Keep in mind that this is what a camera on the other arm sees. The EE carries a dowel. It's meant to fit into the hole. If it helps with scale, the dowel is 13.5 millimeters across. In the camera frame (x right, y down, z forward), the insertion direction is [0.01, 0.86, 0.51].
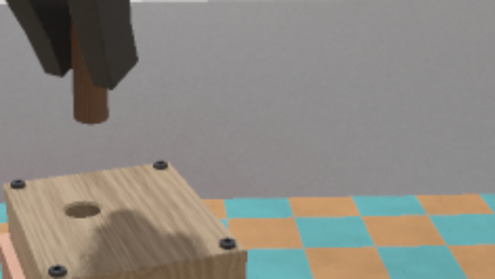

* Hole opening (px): (82, 209)
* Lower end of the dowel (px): (91, 117)
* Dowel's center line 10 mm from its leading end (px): (90, 92)
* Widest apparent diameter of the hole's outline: 36 px
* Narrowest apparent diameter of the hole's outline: 15 px
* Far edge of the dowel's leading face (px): (90, 109)
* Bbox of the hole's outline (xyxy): [64, 201, 100, 216]
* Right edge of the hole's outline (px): (100, 208)
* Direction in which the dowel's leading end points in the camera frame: [-0.03, 0.81, 0.59]
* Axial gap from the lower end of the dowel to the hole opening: 33.3 mm
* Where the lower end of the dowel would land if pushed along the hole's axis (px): (96, 196)
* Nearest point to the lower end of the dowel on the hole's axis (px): (76, 128)

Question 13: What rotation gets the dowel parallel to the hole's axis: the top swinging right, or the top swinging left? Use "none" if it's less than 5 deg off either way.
none

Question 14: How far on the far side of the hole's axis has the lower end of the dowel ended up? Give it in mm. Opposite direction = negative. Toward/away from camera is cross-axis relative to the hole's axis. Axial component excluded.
11.9

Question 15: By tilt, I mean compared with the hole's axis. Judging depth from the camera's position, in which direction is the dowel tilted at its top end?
Toward the camera's position

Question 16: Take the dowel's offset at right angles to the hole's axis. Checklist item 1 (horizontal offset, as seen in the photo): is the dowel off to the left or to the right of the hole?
Right

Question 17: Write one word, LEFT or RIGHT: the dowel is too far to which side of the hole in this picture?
RIGHT
